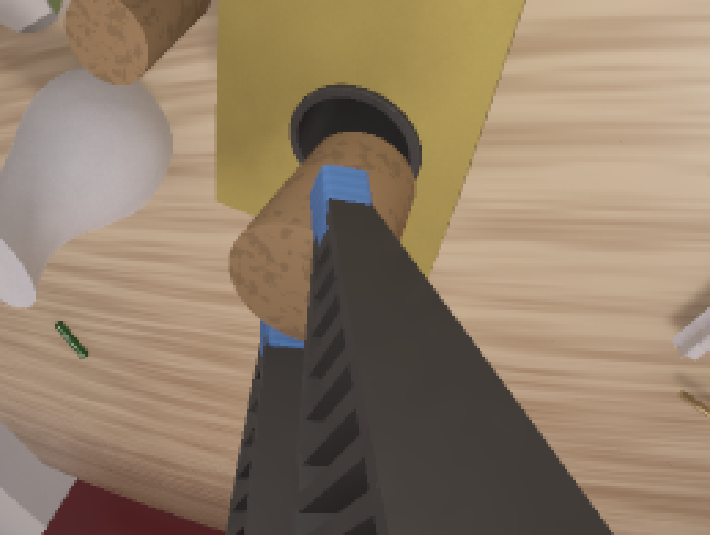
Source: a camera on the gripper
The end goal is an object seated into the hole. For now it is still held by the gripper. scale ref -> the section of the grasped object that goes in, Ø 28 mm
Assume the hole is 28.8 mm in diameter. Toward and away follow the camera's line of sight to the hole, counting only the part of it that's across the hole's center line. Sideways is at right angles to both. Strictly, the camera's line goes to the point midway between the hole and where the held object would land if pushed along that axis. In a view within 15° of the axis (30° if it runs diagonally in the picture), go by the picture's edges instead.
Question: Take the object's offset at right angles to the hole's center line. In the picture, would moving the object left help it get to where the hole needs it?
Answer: Yes
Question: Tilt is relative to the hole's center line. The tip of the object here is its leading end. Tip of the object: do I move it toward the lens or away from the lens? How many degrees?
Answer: Toward the lens, 6°
